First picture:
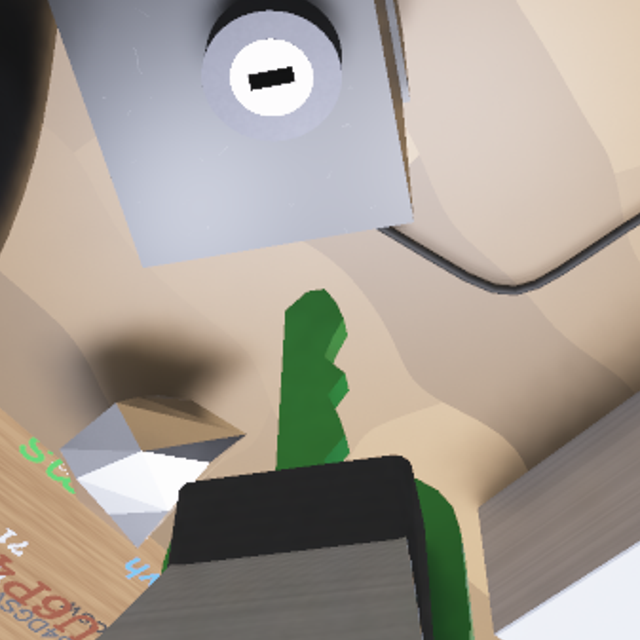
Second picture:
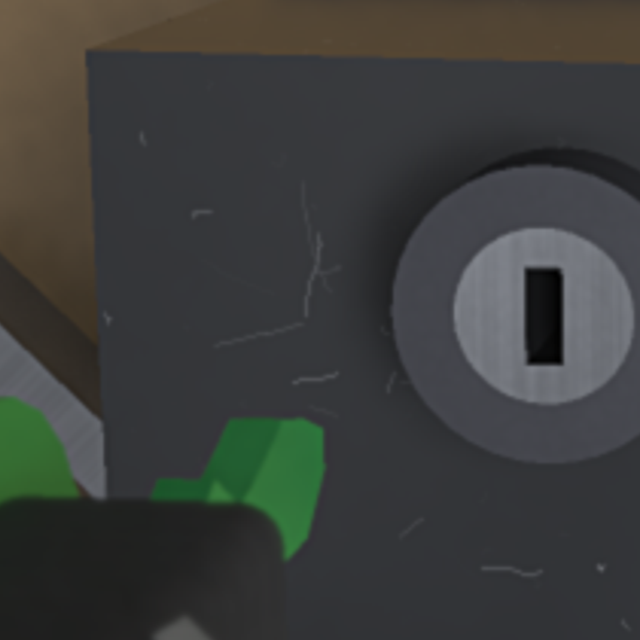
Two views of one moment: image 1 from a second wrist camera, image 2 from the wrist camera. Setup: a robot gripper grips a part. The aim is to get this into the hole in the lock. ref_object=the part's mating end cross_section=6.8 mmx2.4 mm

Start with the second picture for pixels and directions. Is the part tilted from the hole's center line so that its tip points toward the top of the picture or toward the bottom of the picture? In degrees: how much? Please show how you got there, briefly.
Tip at (298, 448)
10 mm back along its center line: (231, 513)
If it were straight, that would be at (231, 513)
The difference has a component of 0.0 px toward the bottom of the picture
At about 21.72 px/mm, that's 0.0 / 21.72 = 0.0 mm
Its tail end leans asin(0.0 / 10) = 0° that way
So: 0°

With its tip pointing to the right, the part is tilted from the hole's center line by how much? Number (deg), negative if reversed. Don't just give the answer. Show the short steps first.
Tip at (298, 448)
10 mm back along its center line: (231, 513)
If it were straight, that would be at (231, 513)
The difference has a component of 0.0 px to the left
At about 22.44 px/mm, that's 0.0 / 22.44 = 0.0 mm
Its tail end leans asin(0.0 / 10) = 0° that way
So: 0

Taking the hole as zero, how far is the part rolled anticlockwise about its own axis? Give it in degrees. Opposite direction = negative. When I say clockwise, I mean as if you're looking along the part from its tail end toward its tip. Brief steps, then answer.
Across its tip, its midline runs from (297, 428) to (298, 469)
Matched to the hole, that would run from (297, 428) to (298, 469)
So it's rolled about 0°
So: 0

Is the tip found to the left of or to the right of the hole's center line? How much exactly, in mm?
right, 0.7 mm

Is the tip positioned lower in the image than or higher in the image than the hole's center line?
higher

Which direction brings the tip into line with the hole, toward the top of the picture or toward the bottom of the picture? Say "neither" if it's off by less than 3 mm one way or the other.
down
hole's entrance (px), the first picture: (271, 78)
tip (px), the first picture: (317, 298)
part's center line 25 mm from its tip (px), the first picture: (314, 449)
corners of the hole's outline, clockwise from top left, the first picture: (246, 74), (292, 65), (296, 82), (251, 90)
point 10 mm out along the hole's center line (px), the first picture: (268, 107)
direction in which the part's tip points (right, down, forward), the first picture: [0.06, -0.61, 0.79]
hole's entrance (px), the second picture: (544, 316)
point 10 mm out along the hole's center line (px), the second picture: (513, 351)
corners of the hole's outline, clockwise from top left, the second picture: (523, 266), (563, 267), (564, 366), (525, 364)
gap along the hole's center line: 59.7 mm
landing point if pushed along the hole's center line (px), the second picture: (549, 205)
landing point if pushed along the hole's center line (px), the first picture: (323, 71)

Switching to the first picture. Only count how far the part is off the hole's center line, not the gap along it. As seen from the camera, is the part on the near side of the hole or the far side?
near

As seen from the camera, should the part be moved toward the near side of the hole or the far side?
far
